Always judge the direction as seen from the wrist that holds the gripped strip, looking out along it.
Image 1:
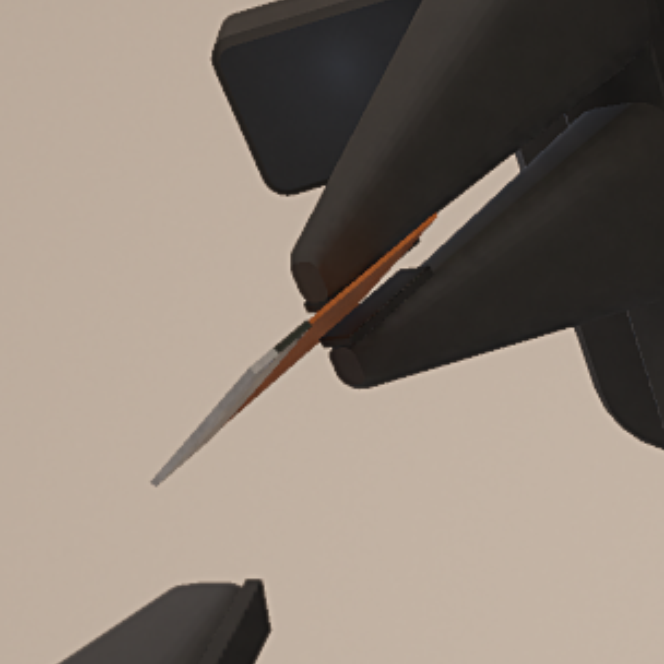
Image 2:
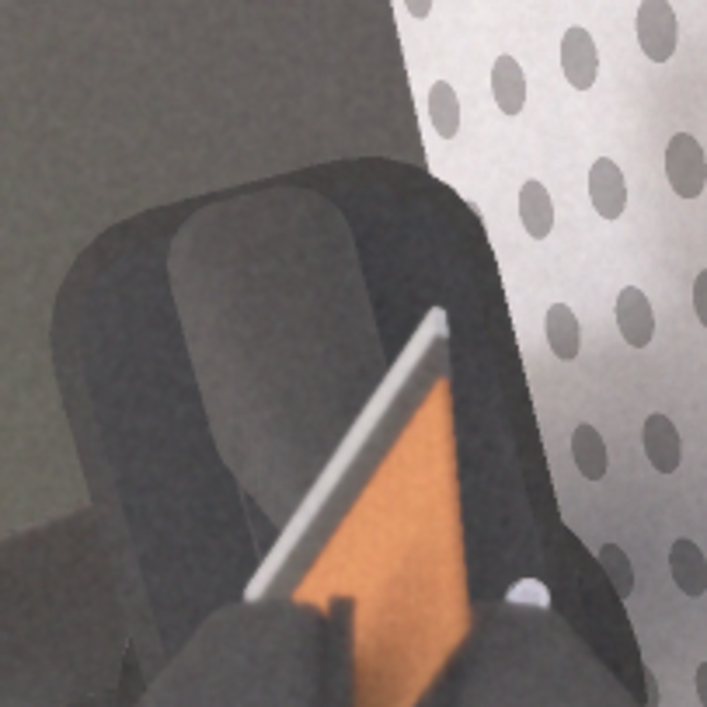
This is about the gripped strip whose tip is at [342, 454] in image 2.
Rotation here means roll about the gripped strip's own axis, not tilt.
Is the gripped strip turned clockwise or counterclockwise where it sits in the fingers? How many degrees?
clockwise, 30.8°
